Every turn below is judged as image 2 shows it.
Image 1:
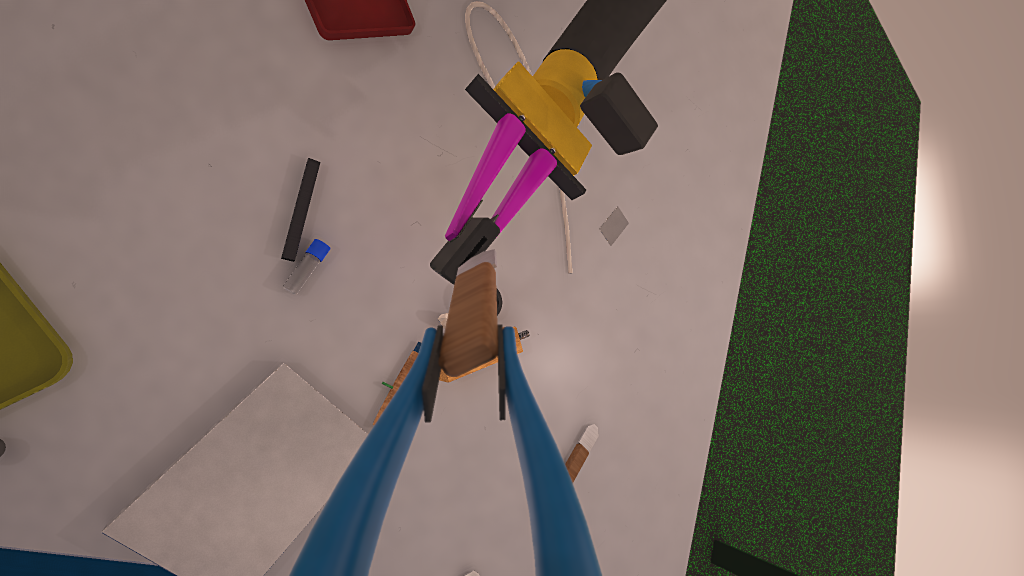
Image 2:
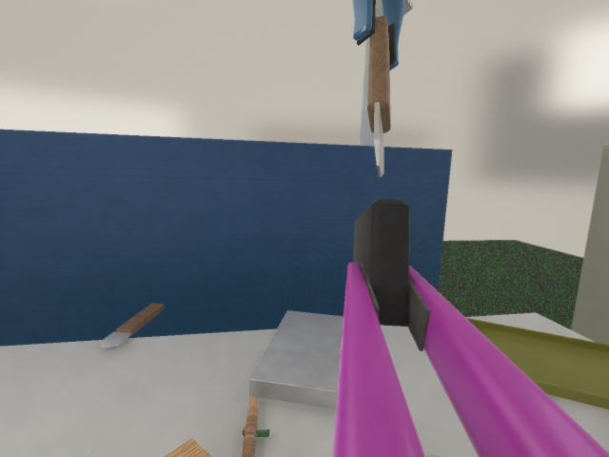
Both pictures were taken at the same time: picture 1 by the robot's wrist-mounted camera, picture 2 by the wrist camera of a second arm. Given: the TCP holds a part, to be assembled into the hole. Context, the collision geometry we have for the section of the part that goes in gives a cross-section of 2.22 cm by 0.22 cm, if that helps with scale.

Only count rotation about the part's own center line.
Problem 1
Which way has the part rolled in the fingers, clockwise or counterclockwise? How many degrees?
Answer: Clockwise, 28°
